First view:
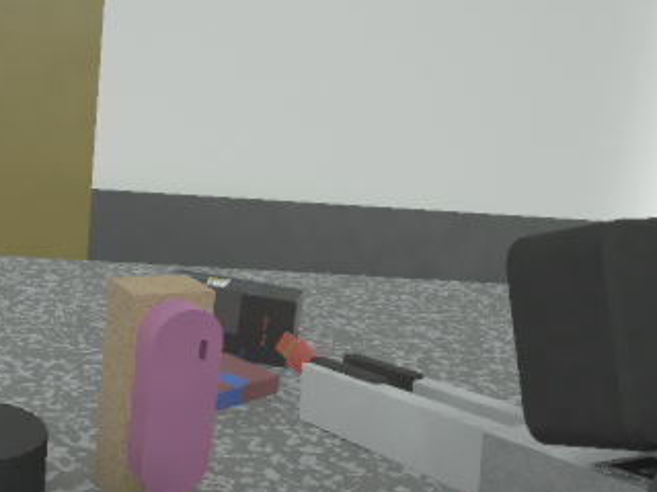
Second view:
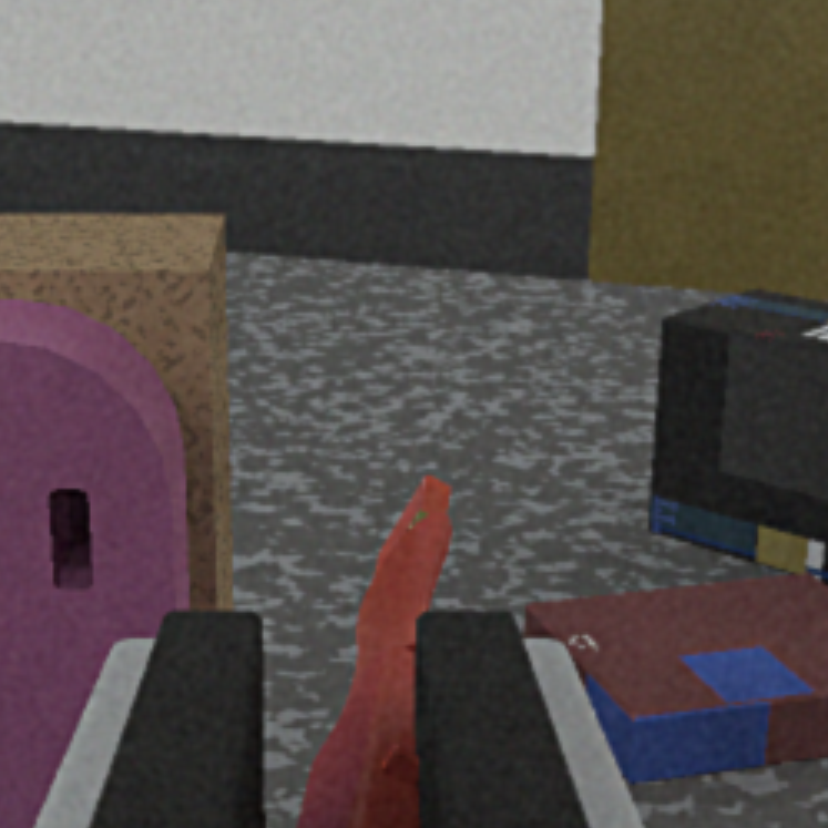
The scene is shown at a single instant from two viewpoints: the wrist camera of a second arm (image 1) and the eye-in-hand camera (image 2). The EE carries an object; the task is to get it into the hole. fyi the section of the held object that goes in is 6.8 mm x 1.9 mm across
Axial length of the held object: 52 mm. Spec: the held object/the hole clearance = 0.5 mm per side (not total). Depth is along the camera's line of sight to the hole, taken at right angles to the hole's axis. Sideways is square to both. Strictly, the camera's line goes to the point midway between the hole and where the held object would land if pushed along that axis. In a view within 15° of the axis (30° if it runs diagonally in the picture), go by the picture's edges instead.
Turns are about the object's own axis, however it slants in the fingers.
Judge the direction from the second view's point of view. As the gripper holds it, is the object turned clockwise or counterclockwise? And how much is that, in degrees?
27° clockwise

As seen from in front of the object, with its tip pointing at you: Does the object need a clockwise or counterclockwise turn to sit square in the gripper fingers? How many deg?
27° clockwise

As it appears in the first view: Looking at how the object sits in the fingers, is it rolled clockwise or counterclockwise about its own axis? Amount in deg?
27° clockwise
